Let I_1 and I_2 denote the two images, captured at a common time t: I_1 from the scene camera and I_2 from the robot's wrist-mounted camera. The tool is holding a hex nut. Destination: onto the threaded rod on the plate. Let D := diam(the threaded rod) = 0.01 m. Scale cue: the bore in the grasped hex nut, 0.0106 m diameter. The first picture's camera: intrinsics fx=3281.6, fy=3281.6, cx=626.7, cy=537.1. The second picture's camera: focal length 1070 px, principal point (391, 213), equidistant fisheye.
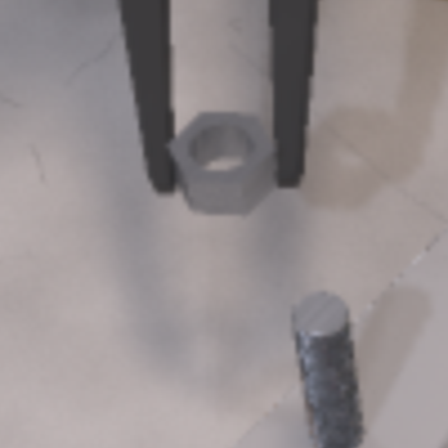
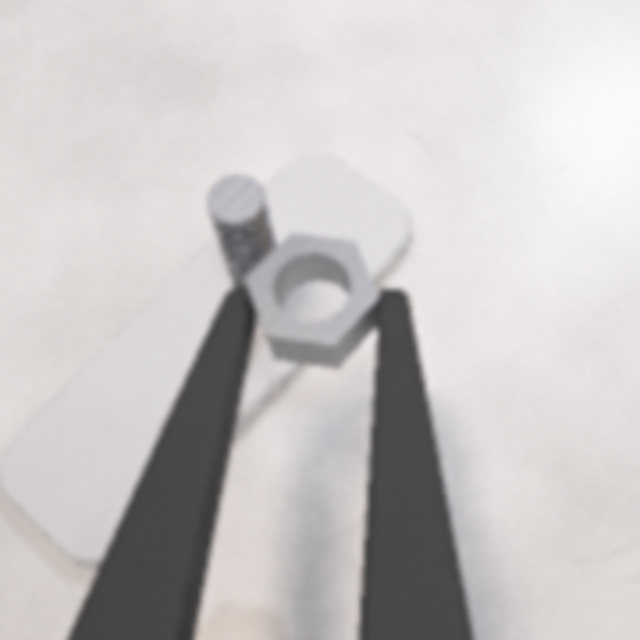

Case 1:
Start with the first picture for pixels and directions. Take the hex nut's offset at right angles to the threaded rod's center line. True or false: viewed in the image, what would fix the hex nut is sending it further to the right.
True
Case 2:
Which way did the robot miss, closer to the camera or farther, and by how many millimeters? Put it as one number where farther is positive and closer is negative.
+26.0 mm
